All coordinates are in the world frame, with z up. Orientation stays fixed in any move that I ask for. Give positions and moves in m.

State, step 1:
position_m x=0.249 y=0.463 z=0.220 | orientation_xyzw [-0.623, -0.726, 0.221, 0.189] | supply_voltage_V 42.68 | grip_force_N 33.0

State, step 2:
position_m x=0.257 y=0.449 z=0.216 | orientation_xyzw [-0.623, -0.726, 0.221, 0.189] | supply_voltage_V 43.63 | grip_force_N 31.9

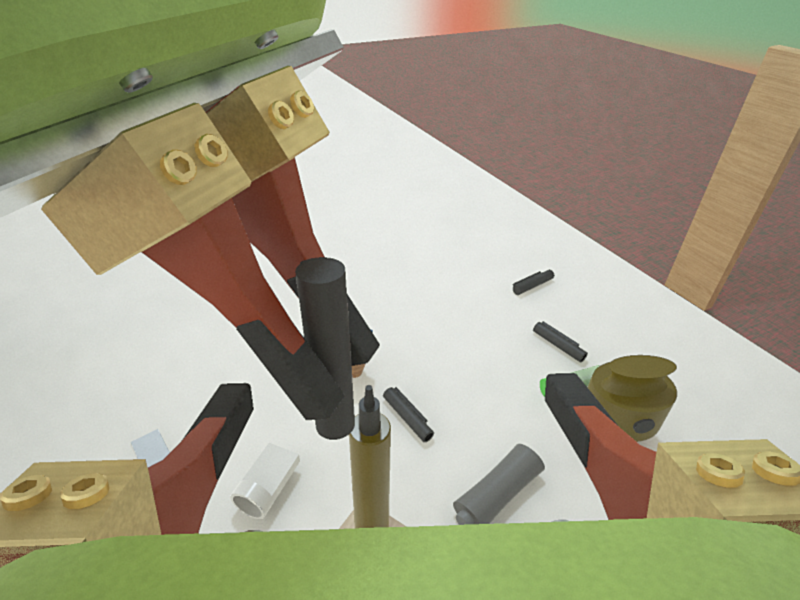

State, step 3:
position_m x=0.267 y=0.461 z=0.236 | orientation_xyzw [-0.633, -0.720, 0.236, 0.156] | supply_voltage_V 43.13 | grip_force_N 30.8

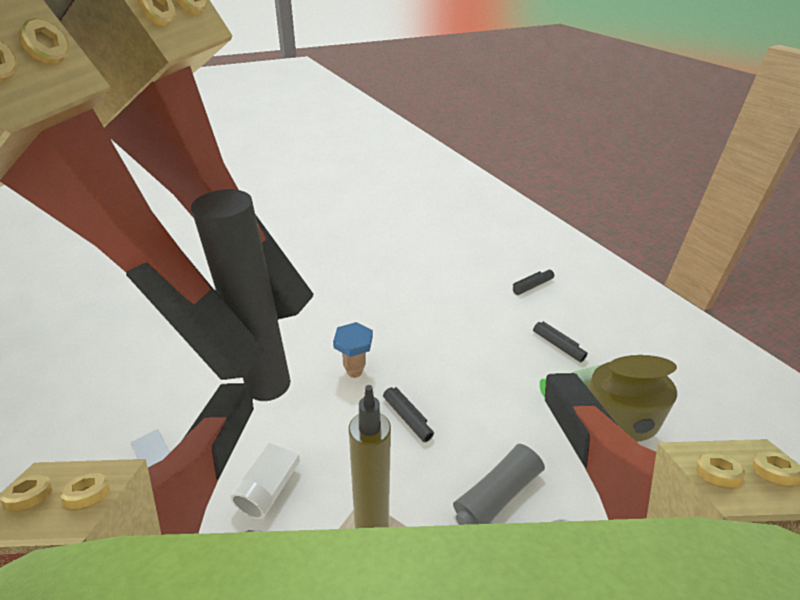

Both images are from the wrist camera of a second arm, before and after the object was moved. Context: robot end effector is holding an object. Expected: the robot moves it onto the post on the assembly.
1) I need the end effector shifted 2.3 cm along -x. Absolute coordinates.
x=0.244 y=0.461 z=0.236
